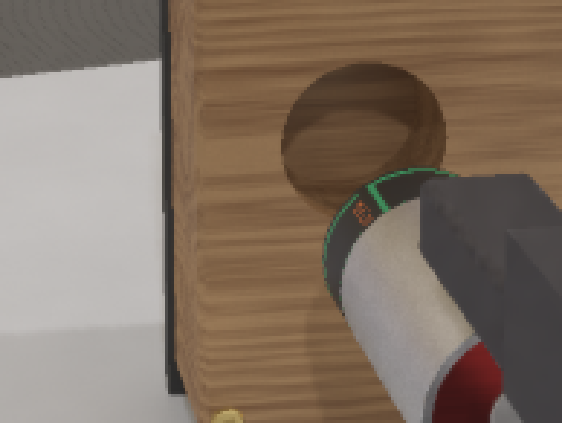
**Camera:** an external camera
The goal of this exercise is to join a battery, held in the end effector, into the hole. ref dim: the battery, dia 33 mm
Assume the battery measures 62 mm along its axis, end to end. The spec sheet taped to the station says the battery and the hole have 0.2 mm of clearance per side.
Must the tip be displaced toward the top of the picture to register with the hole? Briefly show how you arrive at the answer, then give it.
Tip at [410, 250], hole at [364, 142]
Gap along the axis ≈ 42.2 mm
Pushed straight in, it lands at [357, 172]
Its miss has a component of 30.0 px toward the bottom of the picture
Scale that way ≈ 4.77 px/mm
Offset = 30.0 / 4.77 = 6.3 mm
Answer: yes

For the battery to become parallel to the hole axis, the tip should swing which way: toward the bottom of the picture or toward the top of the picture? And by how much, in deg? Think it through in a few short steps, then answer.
Tip at [410, 250]
30 mm back along its center line: [462, 324]
If it were straight, that would be at [455, 317]
The difference has a component of 7.6 px toward the bottom of the picture
At about 5.57 px/mm, that's 7.6 / 5.57 = 1.4 mm
Its rear end leans asin(1.4 / 30) = 3° that way, so its tip points toward the top of the picture
Answer: 3 degrees down

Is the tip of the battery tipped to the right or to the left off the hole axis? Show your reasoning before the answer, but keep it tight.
Tip at [410, 250]
30 mm back along its center line: [462, 324]
If it were straight, that would be at [455, 317]
The difference has a component of 6.9 px to the right
At about 5.86 px/mm, that's 6.9 / 5.86 = 1.2 mm
Its rear end leans asin(1.2 / 30) = 2° that way, so its tip points to the left
Answer: left
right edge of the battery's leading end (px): [498, 246]
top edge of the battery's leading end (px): [415, 165]
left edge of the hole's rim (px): [281, 145]
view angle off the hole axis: 23 degrees
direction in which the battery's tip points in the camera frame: [-0.13, -0.29, 0.95]
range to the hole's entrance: 43.6 cm
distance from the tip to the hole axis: 6.4 mm
